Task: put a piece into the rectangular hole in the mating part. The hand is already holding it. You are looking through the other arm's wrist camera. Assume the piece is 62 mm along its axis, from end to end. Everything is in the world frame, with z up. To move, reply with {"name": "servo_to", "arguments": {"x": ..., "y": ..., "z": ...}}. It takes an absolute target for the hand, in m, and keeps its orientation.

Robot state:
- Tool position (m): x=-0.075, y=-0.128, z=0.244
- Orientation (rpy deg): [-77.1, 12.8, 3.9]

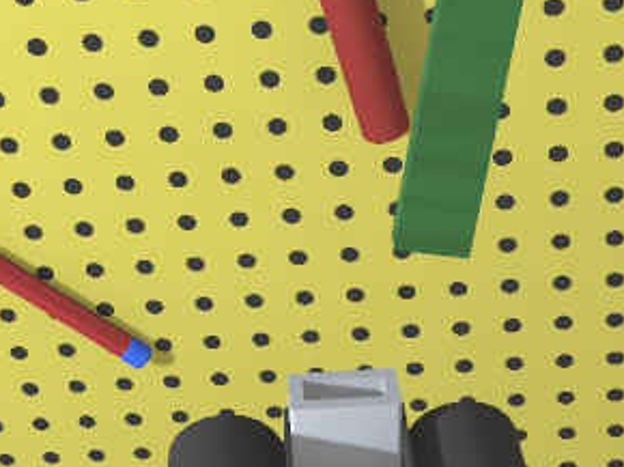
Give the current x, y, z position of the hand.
x=-0.075, y=-0.128, z=0.244
